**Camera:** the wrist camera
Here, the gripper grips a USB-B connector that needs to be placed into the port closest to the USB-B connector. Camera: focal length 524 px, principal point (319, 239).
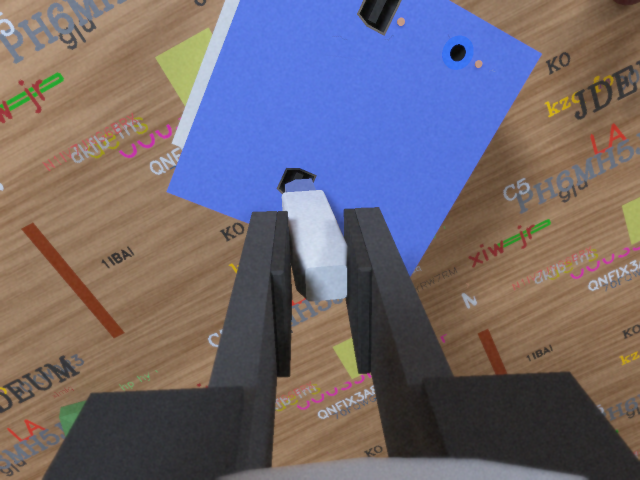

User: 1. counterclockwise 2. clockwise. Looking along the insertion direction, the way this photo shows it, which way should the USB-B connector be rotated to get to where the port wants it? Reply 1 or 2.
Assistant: 2
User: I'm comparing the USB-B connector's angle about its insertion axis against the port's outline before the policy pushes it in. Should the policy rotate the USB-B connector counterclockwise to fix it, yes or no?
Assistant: No.
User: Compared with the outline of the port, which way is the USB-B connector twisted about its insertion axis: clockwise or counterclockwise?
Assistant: It's twisted counterclockwise.
